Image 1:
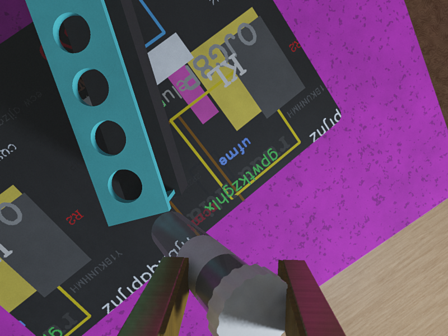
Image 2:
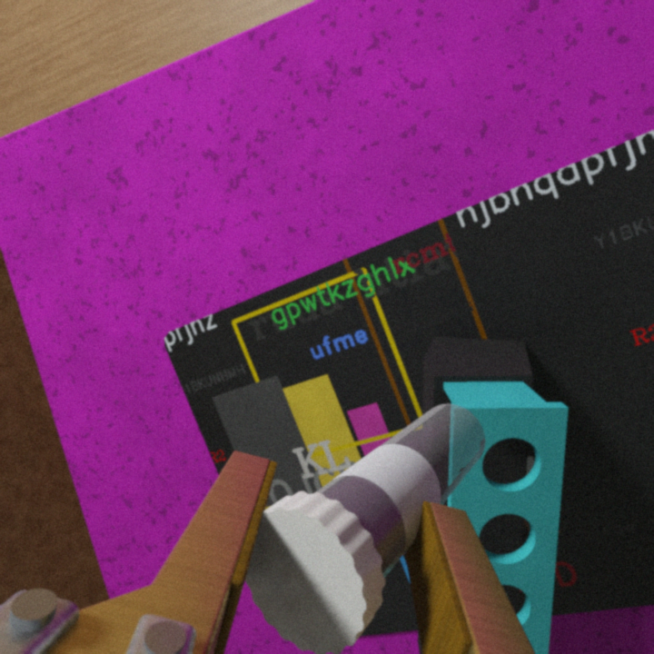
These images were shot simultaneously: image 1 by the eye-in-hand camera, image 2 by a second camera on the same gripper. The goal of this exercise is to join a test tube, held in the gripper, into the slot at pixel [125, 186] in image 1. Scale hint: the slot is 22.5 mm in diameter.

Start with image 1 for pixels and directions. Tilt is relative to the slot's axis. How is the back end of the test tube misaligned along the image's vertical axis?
Tilted up

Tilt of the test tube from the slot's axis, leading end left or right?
Left

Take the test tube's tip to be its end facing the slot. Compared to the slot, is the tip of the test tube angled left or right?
Left.

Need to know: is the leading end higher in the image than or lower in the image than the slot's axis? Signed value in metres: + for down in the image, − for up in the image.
0.0166

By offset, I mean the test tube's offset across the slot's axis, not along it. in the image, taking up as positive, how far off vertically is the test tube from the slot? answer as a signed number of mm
-16.6 mm

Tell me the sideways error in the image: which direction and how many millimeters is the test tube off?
Right, 35.1 mm
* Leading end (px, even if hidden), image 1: [169, 229]
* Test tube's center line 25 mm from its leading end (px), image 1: [185, 245]
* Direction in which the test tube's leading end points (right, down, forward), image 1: [-0.46, -0.11, 0.88]
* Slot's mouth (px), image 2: [511, 465]
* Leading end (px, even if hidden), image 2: [452, 435]
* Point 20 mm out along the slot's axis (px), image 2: [530, 491]
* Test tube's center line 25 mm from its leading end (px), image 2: [425, 461]
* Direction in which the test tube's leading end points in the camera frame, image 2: [0.52, -0.11, 0.84]
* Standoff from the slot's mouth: 0.0295 m
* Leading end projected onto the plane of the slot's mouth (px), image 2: [436, 403]
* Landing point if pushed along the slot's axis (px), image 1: [179, 211]
